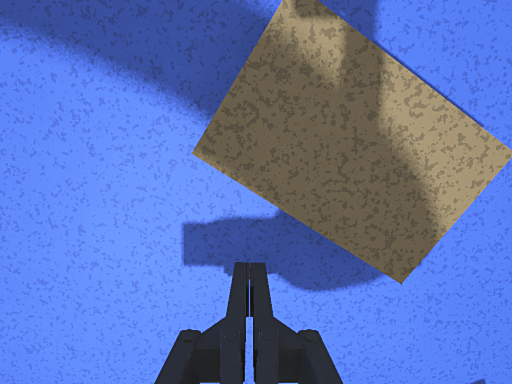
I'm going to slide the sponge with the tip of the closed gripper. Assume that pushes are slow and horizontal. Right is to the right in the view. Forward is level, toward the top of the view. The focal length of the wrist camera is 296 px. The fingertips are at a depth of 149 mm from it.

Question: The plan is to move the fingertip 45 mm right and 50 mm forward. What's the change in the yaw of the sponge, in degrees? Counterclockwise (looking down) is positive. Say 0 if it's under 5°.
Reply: 19

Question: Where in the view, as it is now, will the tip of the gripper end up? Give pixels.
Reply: (347, 179)

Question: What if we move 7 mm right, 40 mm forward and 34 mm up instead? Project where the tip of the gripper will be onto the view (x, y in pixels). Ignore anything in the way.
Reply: (267, 229)

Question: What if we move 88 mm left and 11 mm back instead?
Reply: (77, 298)
